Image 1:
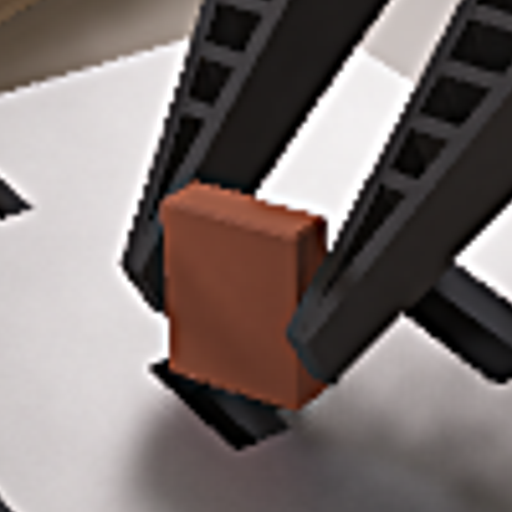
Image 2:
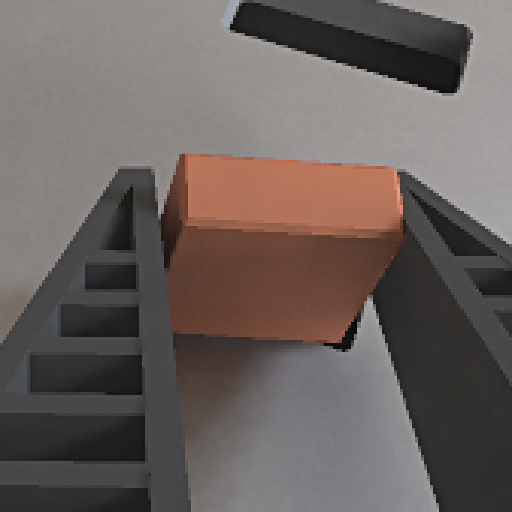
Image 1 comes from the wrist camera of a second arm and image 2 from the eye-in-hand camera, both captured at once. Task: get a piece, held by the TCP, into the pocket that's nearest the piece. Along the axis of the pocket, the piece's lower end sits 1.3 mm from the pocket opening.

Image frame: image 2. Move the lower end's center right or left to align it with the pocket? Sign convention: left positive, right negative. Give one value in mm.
-1.5
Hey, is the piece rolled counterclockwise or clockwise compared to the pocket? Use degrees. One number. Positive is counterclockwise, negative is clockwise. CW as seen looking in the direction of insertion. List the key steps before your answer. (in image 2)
Across its lower end, its midline runs from [149, 299] to [330, 310]
Matched to the pocket, that would run from [154, 269] to [328, 342]
So it's rolled about 21° counterclockwise
Answer: 21
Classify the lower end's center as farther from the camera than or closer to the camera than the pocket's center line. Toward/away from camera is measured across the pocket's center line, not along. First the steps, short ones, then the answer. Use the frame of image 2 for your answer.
Image 2: lower end at [240, 305], pocket at [261, 284]
Image 1: lower end at [248, 382], pocket at [217, 396]
Let g be the gap along the axis, d the offset away from image 2's camera, and s the offset to the right in image 2
s ≈ -1.5 mm
In image 2 it looks -2.2 mm out along the axis: 0.5 g + 0.87 d + 0.01 s = -2.2
In image 1 it looks 1.7 mm out along the axis: 0.8 g - 0.39 d + 0.46 s = 1.7
Solving: g = 1.4 mm, d = -3.3 mm
Answer: Closer
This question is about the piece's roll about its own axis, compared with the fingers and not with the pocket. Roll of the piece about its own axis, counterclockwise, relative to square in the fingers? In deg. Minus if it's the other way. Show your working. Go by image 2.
Across its lower end, its midline runs from [149, 299] to [330, 310]
Square in the fingers, that would run from [149, 299] to [330, 310]
So it's rolled about 0°
Answer: 0
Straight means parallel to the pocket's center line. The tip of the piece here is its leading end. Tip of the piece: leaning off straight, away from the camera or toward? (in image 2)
Away
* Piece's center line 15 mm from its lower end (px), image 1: [245, 261]
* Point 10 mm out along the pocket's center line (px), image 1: [217, 323]
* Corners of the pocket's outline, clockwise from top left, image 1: [144, 366], [199, 345], [292, 428], [236, 452]
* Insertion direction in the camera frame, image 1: [-0.01, 0.80, 0.60]
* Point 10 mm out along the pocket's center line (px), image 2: [272, 226]
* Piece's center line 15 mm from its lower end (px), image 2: [275, 230]
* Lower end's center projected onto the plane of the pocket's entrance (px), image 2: [239, 312]
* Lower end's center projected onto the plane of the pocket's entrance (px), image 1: [248, 391]
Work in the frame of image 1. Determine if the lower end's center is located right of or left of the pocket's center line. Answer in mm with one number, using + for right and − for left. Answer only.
3.5
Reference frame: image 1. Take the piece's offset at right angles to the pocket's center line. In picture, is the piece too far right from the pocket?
Yes
